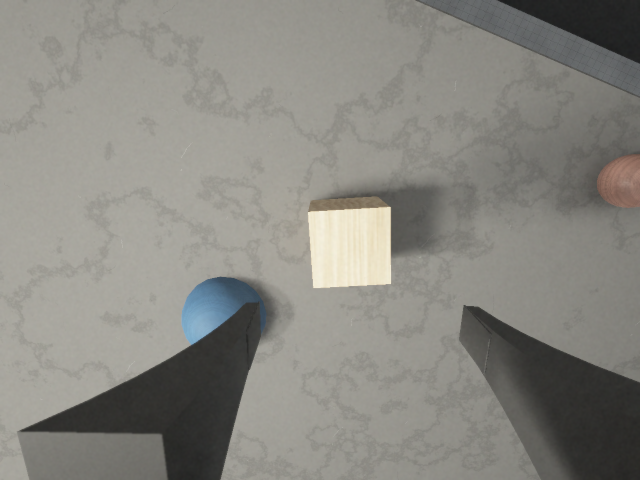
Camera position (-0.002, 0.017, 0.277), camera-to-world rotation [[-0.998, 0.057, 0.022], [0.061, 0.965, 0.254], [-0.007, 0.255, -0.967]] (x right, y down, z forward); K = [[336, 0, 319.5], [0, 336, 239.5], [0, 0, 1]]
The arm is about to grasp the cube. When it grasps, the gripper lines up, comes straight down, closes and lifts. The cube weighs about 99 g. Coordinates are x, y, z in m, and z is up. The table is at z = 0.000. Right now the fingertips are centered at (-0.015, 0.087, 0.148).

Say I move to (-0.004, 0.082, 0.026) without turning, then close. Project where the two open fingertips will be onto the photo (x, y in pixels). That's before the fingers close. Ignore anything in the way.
(274, 237) and (384, 239)

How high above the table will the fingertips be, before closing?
0.026 m

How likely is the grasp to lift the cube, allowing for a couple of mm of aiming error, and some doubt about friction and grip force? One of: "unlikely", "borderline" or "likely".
borderline
